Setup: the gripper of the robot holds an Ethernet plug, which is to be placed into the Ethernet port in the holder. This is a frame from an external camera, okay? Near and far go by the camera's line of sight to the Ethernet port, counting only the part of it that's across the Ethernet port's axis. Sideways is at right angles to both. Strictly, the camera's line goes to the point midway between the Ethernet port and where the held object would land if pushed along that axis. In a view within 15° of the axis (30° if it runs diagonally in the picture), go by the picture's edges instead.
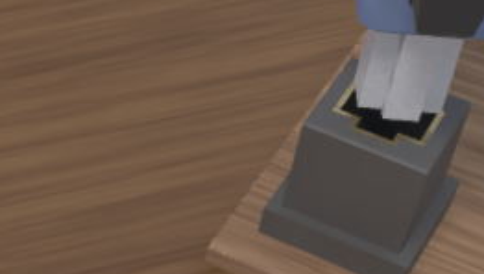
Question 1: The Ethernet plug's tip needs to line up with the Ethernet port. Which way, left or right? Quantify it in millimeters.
Left, 0.5 mm
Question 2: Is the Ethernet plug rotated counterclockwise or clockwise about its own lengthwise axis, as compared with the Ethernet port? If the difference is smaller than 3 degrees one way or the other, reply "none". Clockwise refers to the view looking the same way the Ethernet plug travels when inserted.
Counterclockwise
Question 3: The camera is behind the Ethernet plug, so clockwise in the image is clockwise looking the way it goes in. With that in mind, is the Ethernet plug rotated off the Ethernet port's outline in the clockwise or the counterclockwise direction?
It's rotated off in the counterclockwise direction.
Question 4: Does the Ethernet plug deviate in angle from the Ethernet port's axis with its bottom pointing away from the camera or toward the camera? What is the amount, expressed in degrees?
Toward, 2 degrees
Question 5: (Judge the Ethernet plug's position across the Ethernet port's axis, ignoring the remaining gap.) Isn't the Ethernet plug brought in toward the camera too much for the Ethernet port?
No
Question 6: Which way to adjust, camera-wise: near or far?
Near.
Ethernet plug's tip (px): [396, 96]
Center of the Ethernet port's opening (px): [388, 111]
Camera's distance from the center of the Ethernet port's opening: 23.7 cm
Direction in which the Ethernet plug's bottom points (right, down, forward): [-0.03, 0.67, 0.75]
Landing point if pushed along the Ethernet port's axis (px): [393, 109]
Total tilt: 2 degrees
